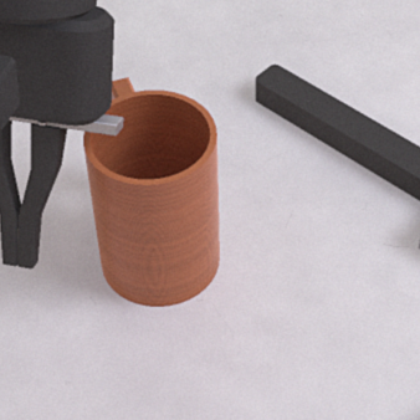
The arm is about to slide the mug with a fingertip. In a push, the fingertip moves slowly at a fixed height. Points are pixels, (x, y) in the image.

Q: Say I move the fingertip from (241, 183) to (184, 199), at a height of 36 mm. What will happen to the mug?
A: It slides along with almost no turn.

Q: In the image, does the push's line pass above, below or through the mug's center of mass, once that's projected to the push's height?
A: Through it

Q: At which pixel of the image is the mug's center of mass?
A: (152, 199)

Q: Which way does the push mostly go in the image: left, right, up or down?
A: left
